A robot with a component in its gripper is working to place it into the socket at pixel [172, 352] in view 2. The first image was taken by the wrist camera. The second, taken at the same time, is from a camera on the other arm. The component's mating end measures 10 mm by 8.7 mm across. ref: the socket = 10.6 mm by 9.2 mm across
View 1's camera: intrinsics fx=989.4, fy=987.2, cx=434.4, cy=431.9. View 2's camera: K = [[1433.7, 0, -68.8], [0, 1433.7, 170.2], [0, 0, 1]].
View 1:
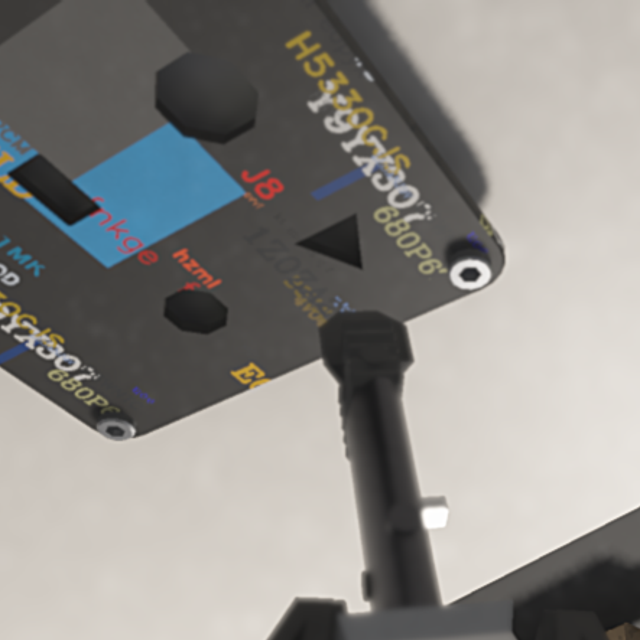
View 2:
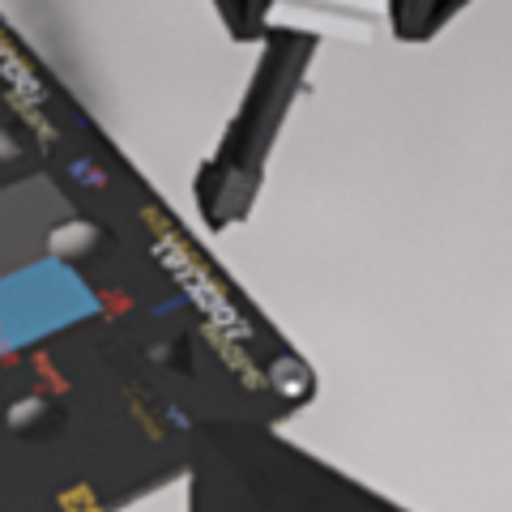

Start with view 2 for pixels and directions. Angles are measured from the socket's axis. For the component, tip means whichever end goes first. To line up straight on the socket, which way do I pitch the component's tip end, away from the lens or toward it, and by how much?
Away from the lens, 7°
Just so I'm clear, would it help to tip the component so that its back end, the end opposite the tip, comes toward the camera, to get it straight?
Yes
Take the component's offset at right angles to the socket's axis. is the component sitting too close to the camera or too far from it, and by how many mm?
too far from the camera, 9.5 mm
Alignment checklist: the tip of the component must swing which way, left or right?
right
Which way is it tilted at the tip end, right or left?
left
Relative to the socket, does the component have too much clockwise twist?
Yes.
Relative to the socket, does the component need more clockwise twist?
No.
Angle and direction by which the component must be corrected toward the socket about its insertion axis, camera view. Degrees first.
38° counterclockwise
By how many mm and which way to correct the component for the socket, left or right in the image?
1.7 mm left
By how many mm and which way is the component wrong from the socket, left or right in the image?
1.7 mm right
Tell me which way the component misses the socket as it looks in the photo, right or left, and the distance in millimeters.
Right, 1.7 millimeters
